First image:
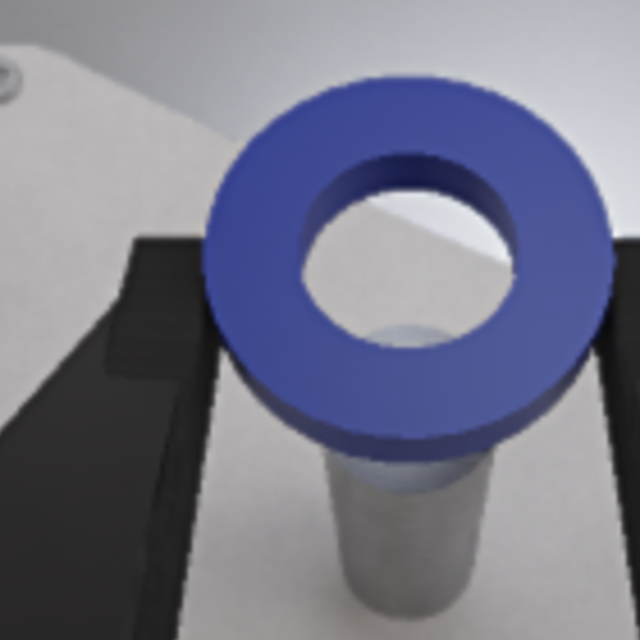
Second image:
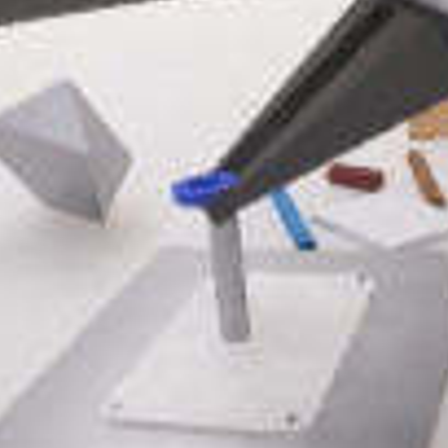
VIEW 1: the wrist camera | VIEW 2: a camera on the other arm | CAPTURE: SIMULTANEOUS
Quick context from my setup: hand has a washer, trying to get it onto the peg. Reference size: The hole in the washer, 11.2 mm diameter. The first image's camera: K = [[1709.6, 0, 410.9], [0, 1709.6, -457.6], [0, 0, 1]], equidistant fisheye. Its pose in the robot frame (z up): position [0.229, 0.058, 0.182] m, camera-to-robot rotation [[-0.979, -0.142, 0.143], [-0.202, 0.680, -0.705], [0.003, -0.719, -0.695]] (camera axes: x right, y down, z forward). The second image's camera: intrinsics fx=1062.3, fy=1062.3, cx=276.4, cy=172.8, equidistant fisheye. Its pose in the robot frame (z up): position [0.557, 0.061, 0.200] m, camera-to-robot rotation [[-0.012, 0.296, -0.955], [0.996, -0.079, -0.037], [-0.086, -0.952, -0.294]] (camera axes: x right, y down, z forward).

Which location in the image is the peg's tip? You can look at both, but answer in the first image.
(409, 408)
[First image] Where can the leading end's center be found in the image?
(408, 283)
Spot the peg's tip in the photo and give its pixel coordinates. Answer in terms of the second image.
(223, 218)
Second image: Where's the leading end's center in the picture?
(205, 196)
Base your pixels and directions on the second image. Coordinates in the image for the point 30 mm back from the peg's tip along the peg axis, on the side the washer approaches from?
(213, 128)
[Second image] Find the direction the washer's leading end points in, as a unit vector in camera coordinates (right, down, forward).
[0.12, 0.95, 0.30]
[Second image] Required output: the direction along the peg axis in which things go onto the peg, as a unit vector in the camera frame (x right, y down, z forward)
[0.09, 0.95, 0.29]
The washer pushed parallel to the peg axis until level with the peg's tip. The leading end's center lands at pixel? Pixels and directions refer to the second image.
(208, 220)
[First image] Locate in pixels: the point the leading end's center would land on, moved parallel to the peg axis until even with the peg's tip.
(408, 331)
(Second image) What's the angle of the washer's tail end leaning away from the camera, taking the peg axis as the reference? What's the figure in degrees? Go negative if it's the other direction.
0
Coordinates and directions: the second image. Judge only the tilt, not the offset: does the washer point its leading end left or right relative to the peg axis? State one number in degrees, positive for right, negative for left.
+2
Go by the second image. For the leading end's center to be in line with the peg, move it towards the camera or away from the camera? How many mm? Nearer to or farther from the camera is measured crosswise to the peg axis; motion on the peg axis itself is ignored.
0.5 mm away
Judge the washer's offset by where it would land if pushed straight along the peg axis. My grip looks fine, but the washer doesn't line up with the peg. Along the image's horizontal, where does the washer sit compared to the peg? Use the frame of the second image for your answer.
To the left of it.
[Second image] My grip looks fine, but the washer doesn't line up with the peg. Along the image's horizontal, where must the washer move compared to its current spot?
To the right of it.
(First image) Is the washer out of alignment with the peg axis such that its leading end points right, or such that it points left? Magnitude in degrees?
0 degrees
